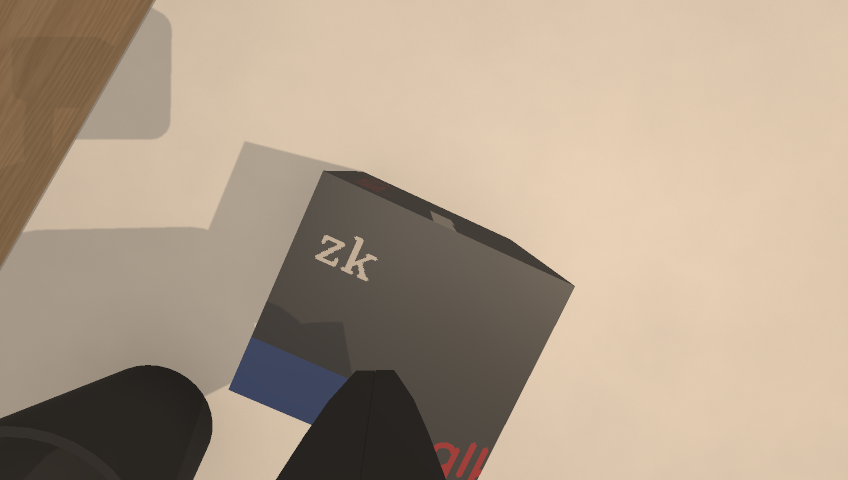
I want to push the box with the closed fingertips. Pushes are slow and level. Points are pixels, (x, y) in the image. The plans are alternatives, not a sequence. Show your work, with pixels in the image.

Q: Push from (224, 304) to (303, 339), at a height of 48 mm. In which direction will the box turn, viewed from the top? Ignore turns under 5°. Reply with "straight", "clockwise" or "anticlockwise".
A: Center of mass: (404, 295)
Looking along the push, its line passes 31 mm right of the center of mass.
Pushing on the right turns it counterclockwise.
Answer: anticlockwise

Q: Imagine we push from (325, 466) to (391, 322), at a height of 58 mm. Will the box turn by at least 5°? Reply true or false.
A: Center of mass: (404, 295)
Looking along the push, its line passes 1 mm left of the center of mass.
That leaves almost no lever to turn it.
Answer: false
